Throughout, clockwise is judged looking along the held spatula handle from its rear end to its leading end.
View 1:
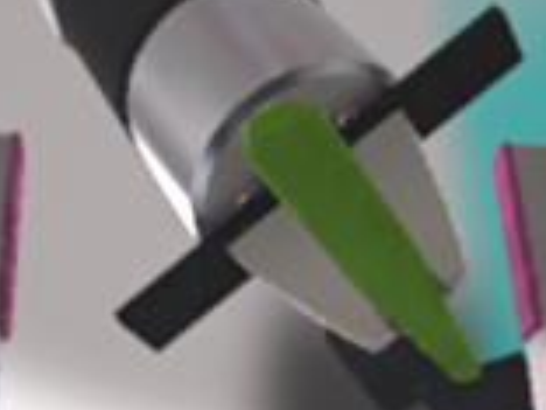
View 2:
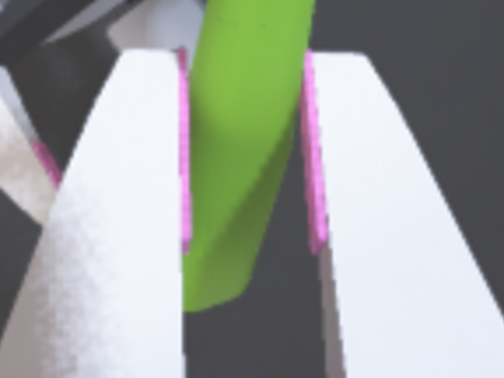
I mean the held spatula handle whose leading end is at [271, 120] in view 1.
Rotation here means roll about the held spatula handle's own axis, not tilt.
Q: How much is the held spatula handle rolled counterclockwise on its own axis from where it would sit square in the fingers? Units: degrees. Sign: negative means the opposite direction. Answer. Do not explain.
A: 19.7
